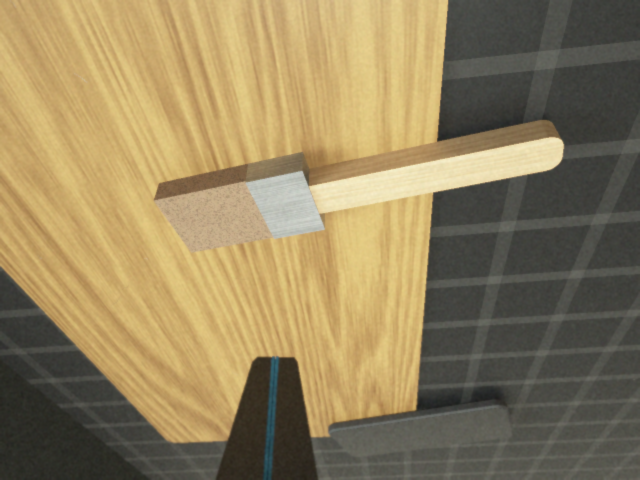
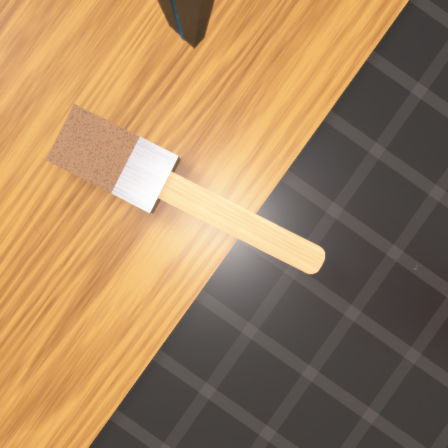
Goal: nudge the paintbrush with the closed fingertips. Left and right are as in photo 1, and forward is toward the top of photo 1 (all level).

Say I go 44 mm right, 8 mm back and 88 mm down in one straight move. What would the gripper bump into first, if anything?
Nothing
